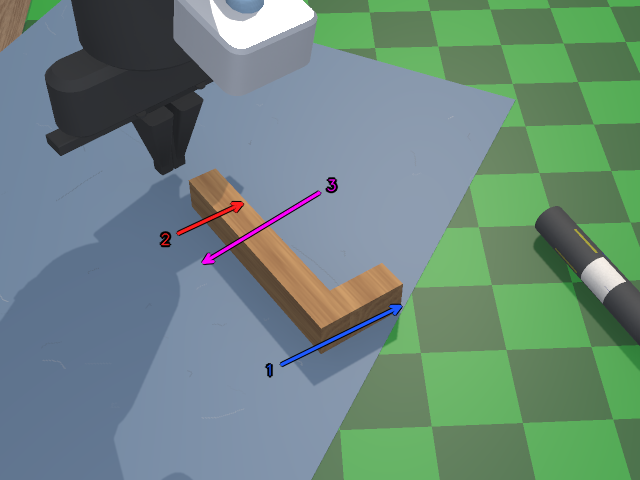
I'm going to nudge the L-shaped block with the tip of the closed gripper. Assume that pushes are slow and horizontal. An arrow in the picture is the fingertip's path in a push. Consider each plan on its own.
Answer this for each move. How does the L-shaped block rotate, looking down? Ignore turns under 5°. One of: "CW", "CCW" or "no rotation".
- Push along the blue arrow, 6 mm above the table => CCW
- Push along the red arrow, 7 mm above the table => CW
